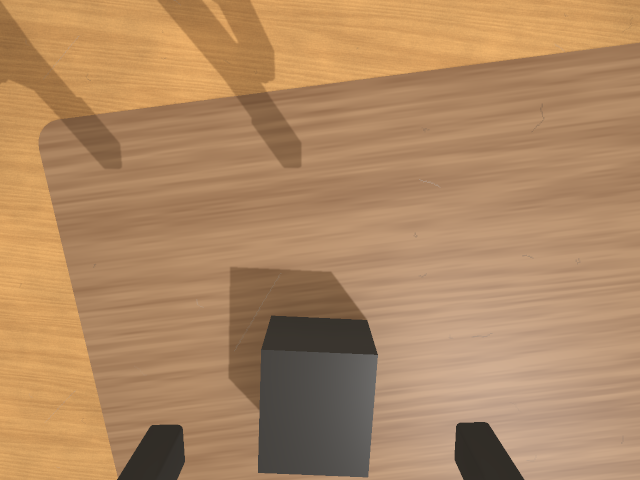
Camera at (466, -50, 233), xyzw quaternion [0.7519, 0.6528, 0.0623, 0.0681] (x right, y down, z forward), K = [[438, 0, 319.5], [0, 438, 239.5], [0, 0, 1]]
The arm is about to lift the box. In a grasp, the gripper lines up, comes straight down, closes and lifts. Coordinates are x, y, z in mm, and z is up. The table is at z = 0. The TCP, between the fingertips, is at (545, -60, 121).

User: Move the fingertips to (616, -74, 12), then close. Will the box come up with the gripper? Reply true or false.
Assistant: true

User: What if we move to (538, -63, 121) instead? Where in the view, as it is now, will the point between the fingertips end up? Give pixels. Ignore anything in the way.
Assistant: (306, 421)

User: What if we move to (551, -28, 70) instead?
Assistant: (400, 363)

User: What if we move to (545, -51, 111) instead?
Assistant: (350, 418)

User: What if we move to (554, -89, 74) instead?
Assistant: (250, 396)

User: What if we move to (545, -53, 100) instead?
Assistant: (340, 399)

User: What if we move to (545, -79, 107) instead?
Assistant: (262, 422)

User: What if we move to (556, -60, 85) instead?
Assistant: (325, 407)

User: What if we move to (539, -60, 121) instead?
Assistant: (316, 424)
